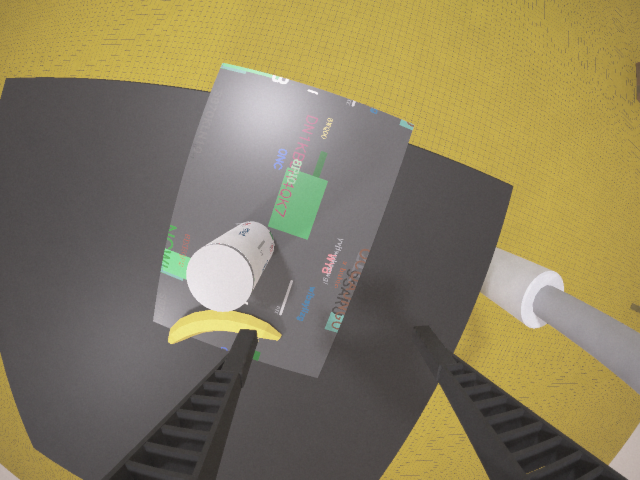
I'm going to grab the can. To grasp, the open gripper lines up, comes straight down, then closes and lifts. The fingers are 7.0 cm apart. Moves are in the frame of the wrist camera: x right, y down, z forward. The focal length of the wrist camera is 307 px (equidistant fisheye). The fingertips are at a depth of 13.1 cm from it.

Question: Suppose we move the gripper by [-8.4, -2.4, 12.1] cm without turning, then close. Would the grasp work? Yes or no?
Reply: Yes

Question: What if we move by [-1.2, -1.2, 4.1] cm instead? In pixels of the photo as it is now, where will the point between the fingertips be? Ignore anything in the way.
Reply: [311, 294]

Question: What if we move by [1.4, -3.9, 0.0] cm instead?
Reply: [368, 250]

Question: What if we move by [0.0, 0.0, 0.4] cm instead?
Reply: [335, 333]

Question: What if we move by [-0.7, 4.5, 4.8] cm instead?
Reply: [320, 379]

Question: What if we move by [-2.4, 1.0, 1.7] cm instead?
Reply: [286, 344]

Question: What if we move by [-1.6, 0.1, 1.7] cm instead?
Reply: [301, 327]

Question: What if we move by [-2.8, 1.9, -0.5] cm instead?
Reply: [273, 378]
